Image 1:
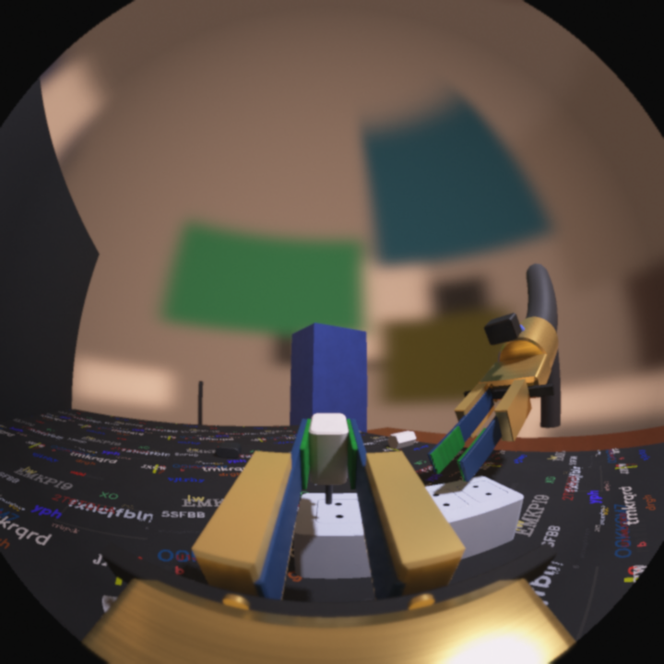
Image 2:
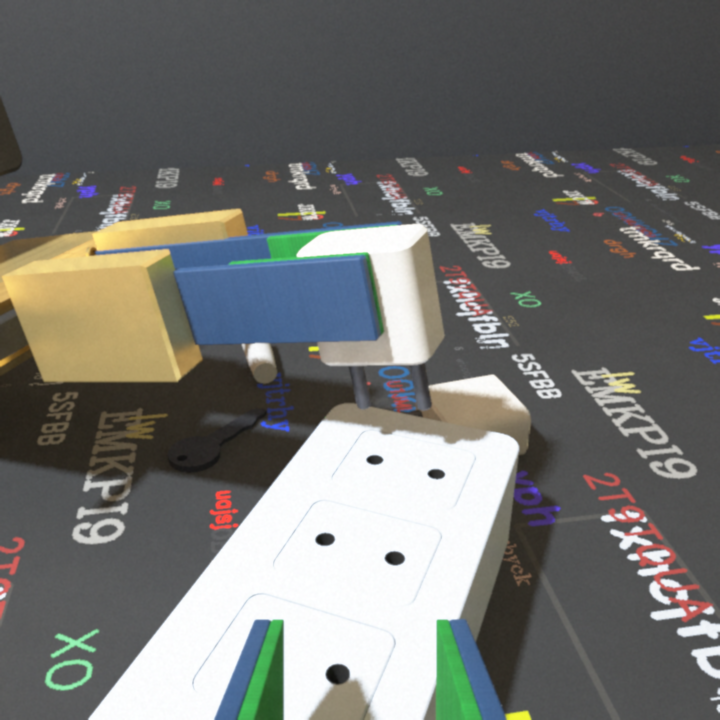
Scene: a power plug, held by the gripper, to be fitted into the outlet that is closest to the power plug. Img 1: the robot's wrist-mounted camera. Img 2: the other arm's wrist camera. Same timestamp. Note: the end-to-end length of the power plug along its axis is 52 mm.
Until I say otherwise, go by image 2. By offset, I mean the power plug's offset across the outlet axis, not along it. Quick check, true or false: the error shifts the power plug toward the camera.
False
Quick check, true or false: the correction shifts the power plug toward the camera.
True
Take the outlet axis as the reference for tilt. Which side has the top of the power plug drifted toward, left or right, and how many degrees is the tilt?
Left, 11°
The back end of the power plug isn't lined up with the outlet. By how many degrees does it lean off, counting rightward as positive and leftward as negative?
-11°
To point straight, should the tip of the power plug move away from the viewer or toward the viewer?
away
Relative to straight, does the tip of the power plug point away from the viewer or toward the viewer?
toward
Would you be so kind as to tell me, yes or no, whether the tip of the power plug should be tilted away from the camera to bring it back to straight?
Yes
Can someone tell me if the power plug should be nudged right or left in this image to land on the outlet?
It should be nudged right.
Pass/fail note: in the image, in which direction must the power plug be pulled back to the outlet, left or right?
Right
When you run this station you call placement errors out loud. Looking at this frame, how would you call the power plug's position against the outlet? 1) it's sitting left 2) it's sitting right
1
